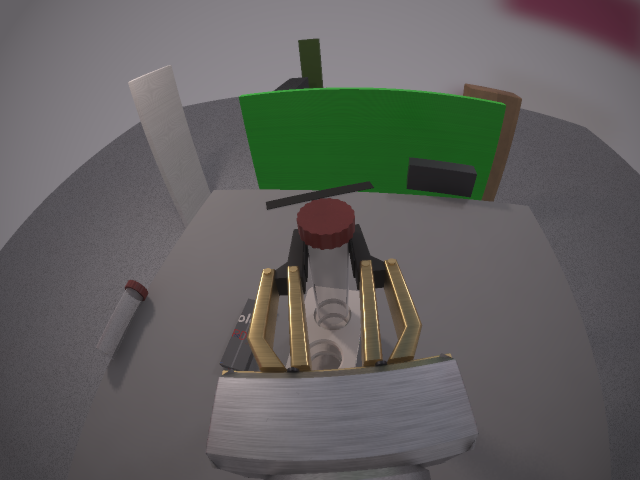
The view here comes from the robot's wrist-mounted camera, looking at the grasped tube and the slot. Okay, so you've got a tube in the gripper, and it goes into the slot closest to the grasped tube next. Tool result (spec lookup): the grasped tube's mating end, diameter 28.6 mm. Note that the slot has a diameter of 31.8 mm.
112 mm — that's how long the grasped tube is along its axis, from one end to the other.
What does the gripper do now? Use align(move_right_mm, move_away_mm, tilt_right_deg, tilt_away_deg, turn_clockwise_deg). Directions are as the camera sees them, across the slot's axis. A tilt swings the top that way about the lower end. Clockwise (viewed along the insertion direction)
align(-0.4, -0.5, 0, 0, 0)
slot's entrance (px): (332, 314)
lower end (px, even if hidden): (332, 311)
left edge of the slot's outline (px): (315, 315)
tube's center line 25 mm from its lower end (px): (331, 296)
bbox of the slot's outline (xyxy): [315, 299, 349, 329]
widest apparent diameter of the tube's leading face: 28 px
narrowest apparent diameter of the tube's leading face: 24 px
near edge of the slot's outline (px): (333, 329)
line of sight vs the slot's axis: 30°
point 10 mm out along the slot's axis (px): (332, 308)
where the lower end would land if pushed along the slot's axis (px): (332, 313)
